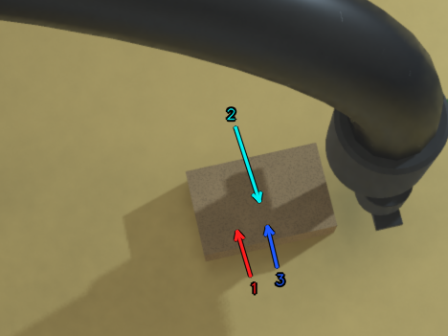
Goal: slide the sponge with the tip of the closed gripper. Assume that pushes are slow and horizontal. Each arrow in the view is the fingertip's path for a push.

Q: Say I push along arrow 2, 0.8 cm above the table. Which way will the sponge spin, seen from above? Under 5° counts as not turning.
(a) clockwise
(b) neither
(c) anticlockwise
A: b
